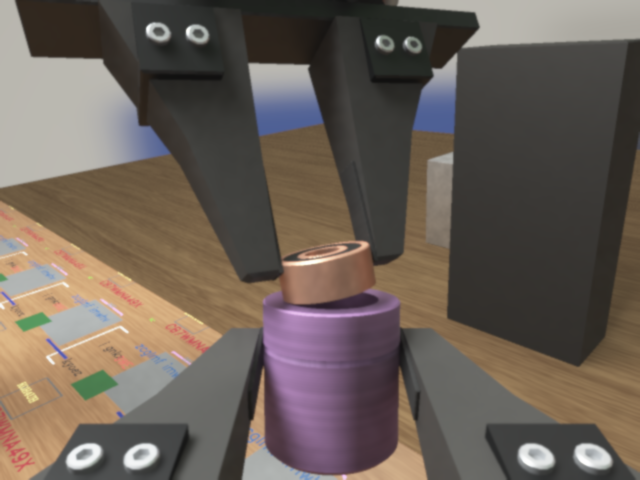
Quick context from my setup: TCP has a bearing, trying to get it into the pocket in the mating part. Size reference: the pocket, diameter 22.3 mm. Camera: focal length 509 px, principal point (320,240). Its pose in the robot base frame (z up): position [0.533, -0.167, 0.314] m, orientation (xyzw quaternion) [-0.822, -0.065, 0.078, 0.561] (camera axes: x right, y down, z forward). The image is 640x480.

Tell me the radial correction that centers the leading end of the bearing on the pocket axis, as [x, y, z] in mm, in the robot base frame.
[-0.3, 4.2, -1.2]
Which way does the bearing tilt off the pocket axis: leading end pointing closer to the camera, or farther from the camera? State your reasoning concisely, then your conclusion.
Leading end at (329,289)
10 mm back along its center line: (321,246)
If it were straight, that would be at (329,245)
The difference has a component of 0.2 px closer to the camera
At about 0.48 px/mm, that's 0.2 / 0.48 = 0.4 mm
Its tail end leans asin(0.4 / 10) = 2° that way, so its leading end points farther from the camera
So: Farther
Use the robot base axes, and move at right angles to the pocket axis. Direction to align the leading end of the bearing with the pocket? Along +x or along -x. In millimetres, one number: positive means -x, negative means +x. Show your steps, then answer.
Move right ≈ 0.5 mm, along [0.98, 0.17, -0.05]
Move farther from the camera ≈ 4.3 mm, along [-0.18, 0.95, -0.27]
x: 0.5 × 0.98 + 4.3 × -0.18 = -0.3 mm
So: 0.3
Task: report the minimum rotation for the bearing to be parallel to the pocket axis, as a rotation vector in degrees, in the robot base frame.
[-4, 10, -3]
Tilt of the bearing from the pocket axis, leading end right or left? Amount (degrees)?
11° right
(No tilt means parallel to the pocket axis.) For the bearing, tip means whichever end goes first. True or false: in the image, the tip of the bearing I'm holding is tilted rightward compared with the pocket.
True
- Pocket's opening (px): (331,298)
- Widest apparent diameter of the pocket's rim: 94 px
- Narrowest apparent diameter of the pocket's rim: 20 px
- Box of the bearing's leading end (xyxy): [283, 276, 376, 304]
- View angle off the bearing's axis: 77°
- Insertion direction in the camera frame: [0.00, 1.00, 0.09]
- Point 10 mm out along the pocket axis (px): (331,256)
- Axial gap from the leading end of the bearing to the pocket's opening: 3.0 mm
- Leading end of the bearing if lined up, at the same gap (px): (331,285)
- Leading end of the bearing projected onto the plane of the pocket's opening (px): (329,302)
